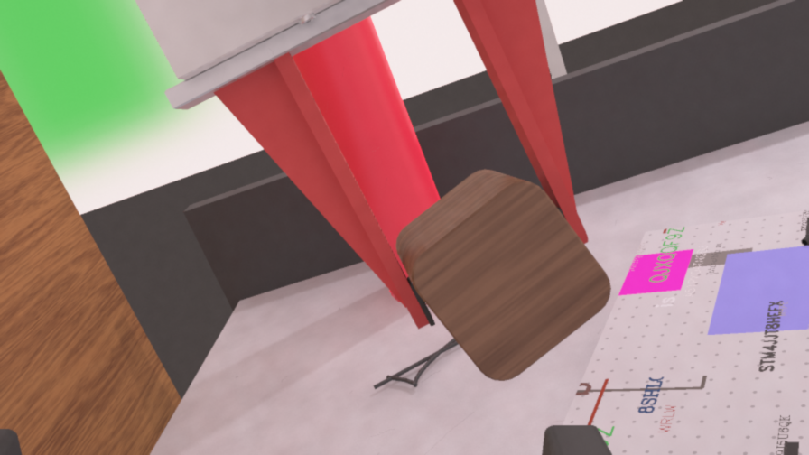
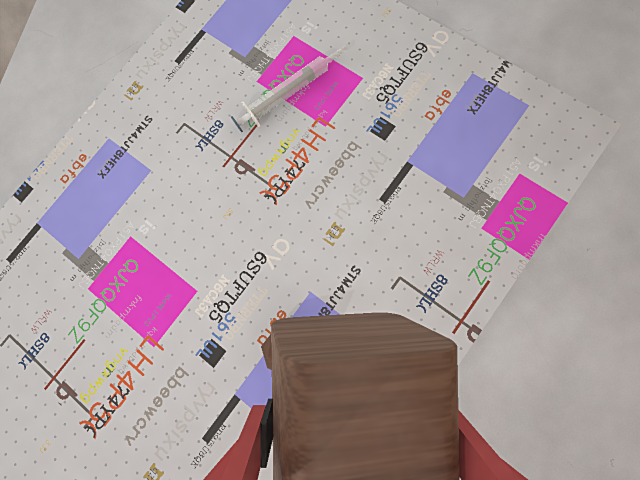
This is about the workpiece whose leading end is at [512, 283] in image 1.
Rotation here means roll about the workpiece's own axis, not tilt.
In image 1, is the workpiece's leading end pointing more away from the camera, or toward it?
toward
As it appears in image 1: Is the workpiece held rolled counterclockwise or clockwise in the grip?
counterclockwise
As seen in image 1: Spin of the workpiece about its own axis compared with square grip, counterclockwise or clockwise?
counterclockwise
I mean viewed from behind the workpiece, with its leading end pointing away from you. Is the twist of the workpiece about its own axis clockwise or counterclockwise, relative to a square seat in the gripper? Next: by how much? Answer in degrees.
clockwise, 11 degrees
